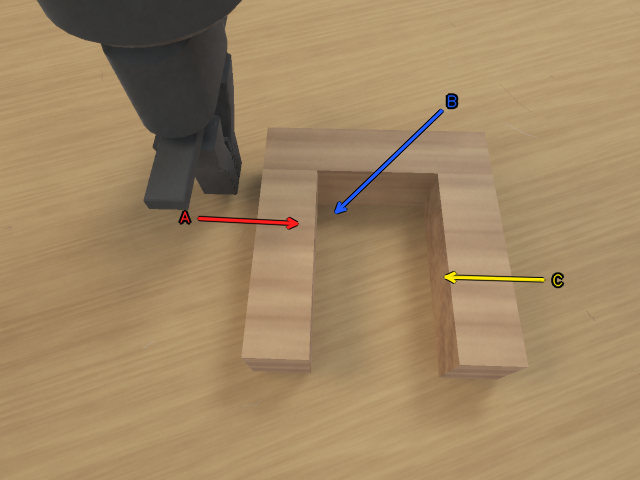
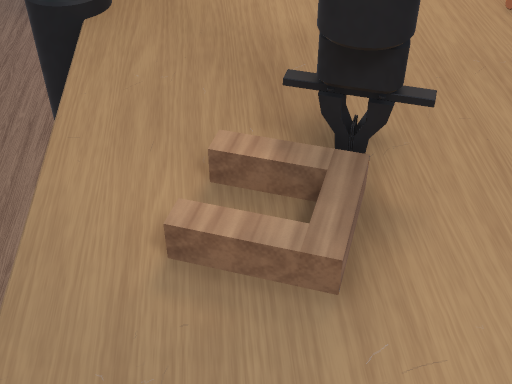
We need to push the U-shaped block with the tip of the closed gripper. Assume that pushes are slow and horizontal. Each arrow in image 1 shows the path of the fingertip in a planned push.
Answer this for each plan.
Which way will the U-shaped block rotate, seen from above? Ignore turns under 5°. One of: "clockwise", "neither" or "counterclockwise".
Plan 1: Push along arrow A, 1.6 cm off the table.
neither
